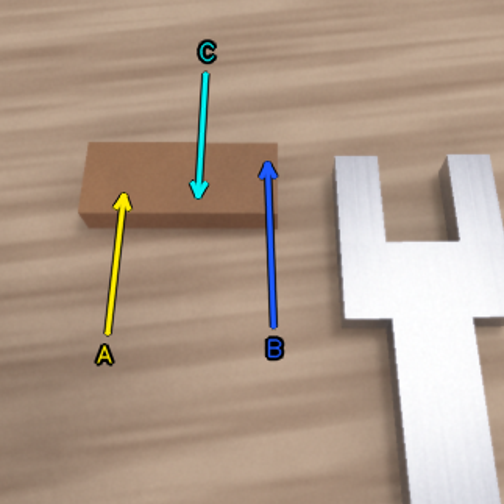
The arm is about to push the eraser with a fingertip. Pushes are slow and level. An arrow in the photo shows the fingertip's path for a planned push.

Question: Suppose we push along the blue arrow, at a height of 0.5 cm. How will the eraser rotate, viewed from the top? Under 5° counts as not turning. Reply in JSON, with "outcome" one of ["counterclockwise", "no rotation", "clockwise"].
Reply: {"outcome": "counterclockwise"}

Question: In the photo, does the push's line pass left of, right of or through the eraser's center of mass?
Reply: Right of it

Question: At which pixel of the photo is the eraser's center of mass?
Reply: (183, 185)

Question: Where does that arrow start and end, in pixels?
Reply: From (273, 326) to (267, 164)
